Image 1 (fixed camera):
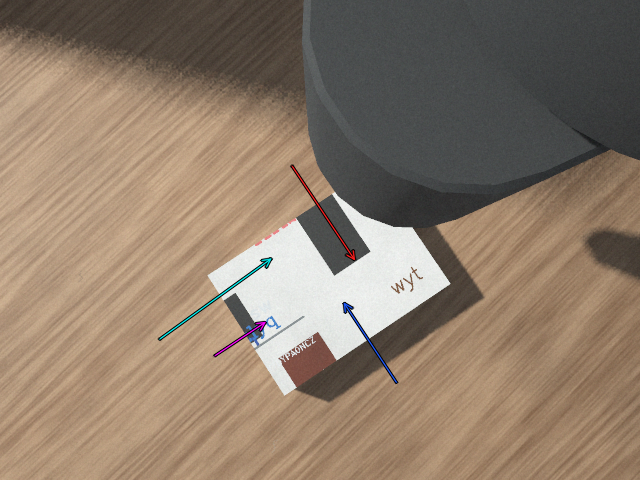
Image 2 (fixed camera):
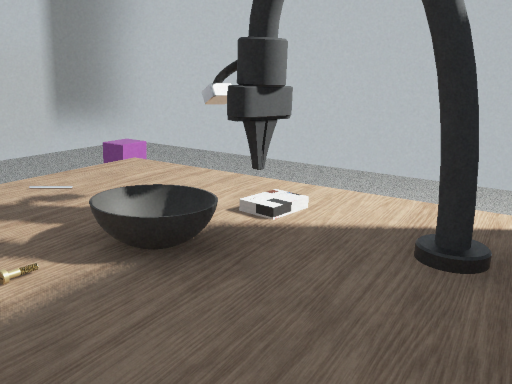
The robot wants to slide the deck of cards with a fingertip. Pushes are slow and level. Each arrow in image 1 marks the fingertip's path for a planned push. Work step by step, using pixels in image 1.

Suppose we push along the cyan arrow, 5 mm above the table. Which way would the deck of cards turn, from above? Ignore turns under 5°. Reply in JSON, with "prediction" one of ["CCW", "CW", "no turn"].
Center of mass: (328, 279)
Path: (159, 339) to (270, 259)
Looking along the push, its line passes 26 mm left of the center of mass.
Pushing on the left turns it clockwise.
Answer: {"prediction": "CW"}
